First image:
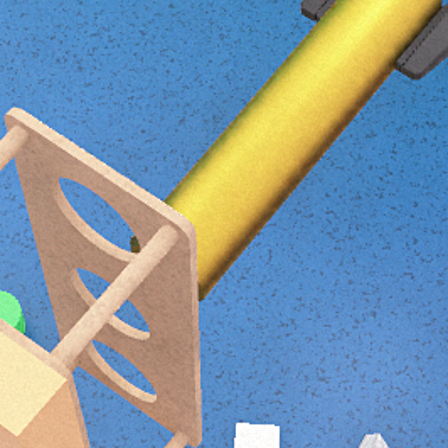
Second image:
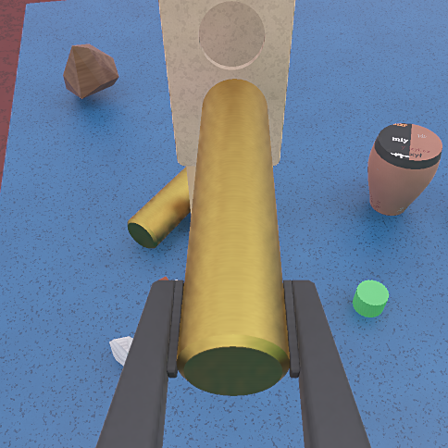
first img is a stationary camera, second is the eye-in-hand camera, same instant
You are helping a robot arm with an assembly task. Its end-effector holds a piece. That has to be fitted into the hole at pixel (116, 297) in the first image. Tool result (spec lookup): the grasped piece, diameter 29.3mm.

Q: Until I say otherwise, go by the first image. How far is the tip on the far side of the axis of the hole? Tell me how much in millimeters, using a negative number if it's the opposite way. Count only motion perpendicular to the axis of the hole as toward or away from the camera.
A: 20.3
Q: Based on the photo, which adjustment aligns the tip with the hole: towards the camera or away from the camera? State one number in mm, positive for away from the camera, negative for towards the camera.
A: -20.3
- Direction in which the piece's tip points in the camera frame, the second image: [0.01, -0.75, 0.66]
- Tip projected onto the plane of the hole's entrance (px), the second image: [234, 82]
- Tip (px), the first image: [163, 274]
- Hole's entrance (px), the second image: [231, 37]
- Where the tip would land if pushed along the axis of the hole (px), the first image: [117, 326]
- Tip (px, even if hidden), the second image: [234, 108]
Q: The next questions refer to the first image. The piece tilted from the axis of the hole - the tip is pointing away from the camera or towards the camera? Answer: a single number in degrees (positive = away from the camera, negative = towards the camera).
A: 3
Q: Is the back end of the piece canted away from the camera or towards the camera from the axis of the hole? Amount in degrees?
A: 3° towards
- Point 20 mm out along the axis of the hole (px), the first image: [158, 248]
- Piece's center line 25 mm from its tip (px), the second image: [234, 139]
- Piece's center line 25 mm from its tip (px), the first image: [212, 216]
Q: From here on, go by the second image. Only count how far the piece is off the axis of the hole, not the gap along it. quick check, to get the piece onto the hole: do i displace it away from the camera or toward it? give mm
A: toward the camera, 21.1 mm
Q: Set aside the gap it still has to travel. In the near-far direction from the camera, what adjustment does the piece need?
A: Move it nearer the camera.
